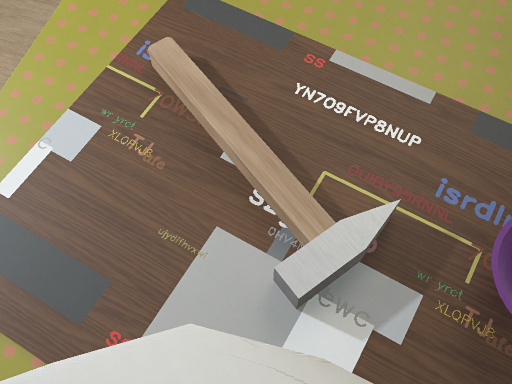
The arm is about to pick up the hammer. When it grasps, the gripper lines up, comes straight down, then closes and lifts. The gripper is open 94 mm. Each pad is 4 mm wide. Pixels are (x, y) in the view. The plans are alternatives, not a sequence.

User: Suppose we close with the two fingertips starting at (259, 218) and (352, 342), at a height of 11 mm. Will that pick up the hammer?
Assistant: Yes.

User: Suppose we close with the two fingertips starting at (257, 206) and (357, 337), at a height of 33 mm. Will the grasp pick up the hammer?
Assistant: No.

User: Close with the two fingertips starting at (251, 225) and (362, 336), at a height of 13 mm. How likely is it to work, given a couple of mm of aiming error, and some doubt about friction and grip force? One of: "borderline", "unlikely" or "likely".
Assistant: likely

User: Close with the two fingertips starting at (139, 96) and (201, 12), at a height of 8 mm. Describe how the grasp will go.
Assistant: It swings in the fingers, since they grip too far from its center of mass.

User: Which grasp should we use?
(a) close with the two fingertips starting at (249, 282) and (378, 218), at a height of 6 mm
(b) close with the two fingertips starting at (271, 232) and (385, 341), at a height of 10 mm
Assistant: (b)

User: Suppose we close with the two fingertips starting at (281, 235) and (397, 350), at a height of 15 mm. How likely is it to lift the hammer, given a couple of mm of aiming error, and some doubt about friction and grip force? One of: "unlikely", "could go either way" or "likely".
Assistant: likely

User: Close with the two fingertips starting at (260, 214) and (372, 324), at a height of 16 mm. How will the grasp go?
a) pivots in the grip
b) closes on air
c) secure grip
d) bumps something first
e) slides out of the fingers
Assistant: c
